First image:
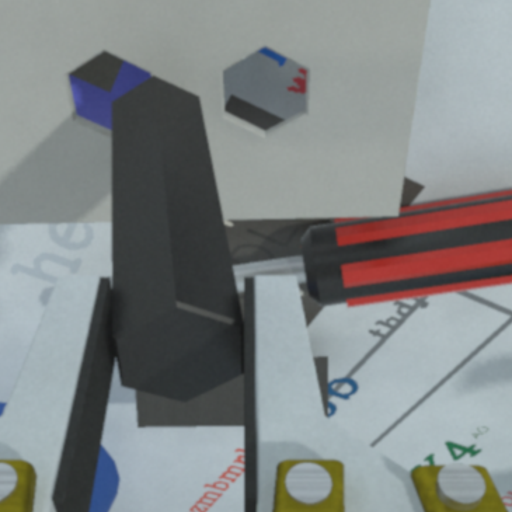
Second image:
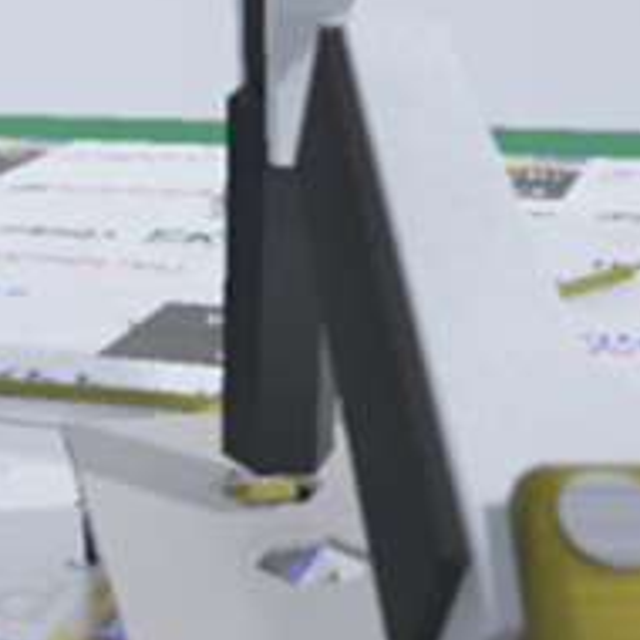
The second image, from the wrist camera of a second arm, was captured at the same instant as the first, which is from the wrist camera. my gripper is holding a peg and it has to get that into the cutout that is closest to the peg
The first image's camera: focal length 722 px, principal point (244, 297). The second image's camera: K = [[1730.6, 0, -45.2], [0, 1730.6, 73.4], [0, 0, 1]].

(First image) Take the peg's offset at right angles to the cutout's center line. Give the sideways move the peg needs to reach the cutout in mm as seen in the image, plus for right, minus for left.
-9.9 mm

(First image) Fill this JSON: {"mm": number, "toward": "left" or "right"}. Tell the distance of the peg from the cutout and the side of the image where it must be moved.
{"mm": 9.9, "toward": "left"}

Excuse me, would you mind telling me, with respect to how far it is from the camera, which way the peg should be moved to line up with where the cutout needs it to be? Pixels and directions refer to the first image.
Farther from the camera

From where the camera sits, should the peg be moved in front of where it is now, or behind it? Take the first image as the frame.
behind

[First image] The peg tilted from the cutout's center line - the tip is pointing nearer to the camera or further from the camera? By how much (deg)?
4 degrees further

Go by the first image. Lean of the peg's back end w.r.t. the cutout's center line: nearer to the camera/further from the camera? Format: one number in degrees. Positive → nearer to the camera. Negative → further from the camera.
4

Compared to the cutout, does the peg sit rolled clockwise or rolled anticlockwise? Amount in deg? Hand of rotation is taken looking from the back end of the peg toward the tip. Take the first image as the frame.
1 degree clockwise

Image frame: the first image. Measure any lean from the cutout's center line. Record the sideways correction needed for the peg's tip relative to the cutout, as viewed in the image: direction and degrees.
Right, 7°
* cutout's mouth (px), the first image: (111, 97)
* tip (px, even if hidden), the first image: (157, 120)
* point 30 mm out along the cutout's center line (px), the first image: (89, 179)
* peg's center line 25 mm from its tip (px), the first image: (164, 190)
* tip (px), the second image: (277, 454)
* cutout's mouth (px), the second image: (266, 485)
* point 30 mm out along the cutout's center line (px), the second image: (262, 322)
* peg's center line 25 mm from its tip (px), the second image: (280, 319)
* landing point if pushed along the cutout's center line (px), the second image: (278, 507)
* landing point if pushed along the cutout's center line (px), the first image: (161, 97)

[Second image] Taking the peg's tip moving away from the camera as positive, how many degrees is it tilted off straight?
7°

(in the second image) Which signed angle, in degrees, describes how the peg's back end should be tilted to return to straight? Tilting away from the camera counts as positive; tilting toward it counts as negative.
+7°

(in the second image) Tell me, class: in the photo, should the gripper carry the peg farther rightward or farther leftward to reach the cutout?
It should carry it farther leftward.

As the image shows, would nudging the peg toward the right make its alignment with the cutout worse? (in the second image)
Yes
